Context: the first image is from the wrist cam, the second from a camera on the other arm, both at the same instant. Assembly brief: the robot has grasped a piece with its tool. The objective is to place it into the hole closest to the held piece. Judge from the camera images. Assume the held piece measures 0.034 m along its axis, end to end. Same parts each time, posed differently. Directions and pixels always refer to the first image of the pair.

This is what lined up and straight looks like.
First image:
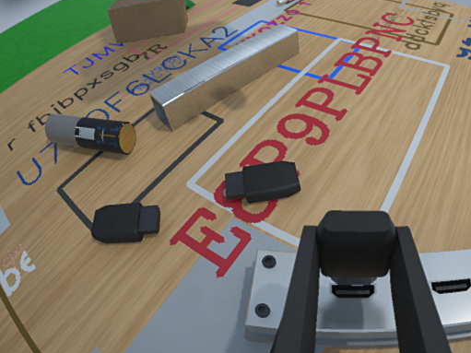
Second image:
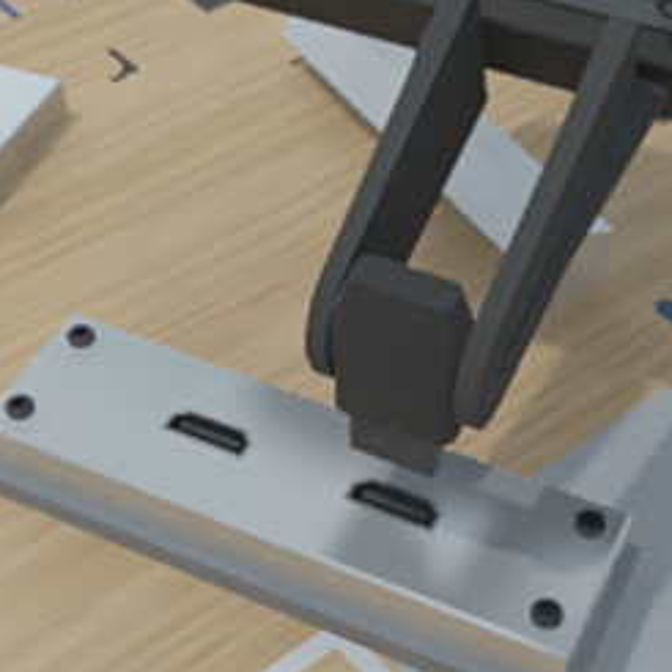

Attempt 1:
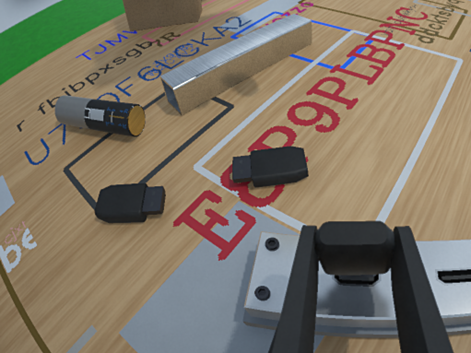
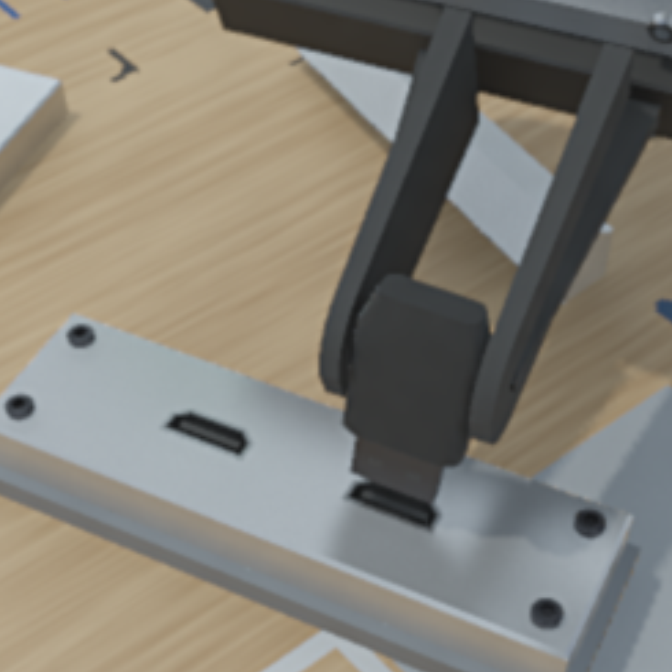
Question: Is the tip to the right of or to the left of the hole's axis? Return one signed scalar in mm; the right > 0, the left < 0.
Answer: 0.0
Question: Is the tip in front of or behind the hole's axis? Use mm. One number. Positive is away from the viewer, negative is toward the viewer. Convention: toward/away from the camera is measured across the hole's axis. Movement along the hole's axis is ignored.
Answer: 0.0
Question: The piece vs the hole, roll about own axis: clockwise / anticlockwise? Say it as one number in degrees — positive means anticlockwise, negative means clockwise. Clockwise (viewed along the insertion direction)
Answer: +2.6
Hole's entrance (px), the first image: (356, 277)
